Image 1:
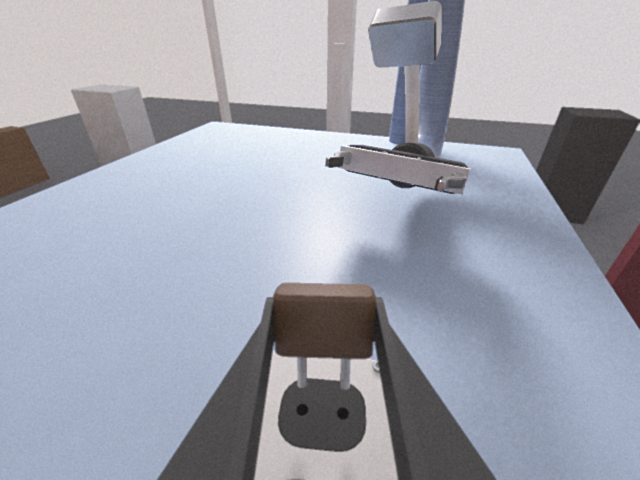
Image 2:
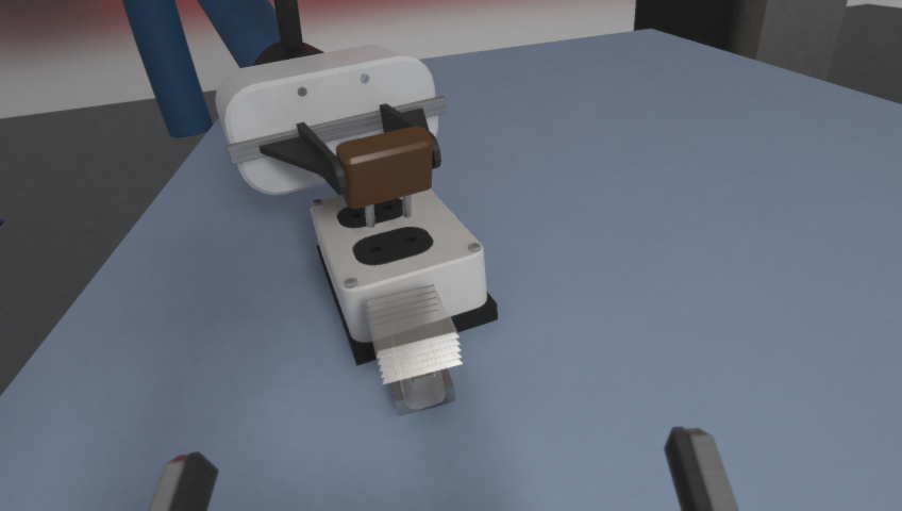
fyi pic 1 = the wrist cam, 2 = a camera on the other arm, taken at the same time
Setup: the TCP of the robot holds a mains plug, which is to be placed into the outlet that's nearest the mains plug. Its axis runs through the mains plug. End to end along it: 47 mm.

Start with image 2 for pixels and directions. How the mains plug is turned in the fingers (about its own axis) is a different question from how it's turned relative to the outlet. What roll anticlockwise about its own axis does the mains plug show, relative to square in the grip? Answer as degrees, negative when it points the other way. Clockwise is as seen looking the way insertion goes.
-3
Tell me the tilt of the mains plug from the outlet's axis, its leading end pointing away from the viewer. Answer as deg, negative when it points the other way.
18
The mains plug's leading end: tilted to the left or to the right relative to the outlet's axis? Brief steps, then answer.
Leading end at (389, 220)
30 mm back along its center line: (386, 172)
If it were straight, that would be at (379, 163)
The difference has a component of 5.4 px to the right
At about 2.19 px/mm, that's 5.4 / 2.19 = 2.5 mm
Its top leans asin(2.5 / 30) = 5° that way, so its leading end points to the left
Answer: Left
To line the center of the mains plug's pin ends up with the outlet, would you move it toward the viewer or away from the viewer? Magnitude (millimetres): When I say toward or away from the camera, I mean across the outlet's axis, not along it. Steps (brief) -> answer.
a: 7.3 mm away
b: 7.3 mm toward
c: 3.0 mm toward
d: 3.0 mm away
Image 2: leading end at (389, 220), outlet at (392, 244)
Image 1: leading end at (323, 386), outlet at (322, 411)
Let g be the gap along the axis, d the offset away from image 2's camera, and s the offset to the right in image 2
s ≈ 0.5 mm
In image 2 it looks 12.1 mm out along the axis: 0.87 g + 0.49 d = 12.1
In image 1 it looks 9.9 mm out along the axis: 0.46 g - 0.86 d + 0.23 s = 9.9
Solving: g = 15.6 mm, d = -3.0 mm
Answer: d
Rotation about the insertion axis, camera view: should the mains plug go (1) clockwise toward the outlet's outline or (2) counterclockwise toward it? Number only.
1
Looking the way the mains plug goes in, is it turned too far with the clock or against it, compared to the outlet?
Against it
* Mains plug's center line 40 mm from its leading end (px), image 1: (324, 305)
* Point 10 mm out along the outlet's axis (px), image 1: (322, 399)
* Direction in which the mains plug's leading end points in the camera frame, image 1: [-0.01, 0.96, 0.27]
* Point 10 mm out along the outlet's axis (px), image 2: (389, 227)
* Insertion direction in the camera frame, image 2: [0.10, 0.85, 0.52]
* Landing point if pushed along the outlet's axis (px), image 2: (394, 247)
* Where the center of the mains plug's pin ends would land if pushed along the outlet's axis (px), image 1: (323, 404)
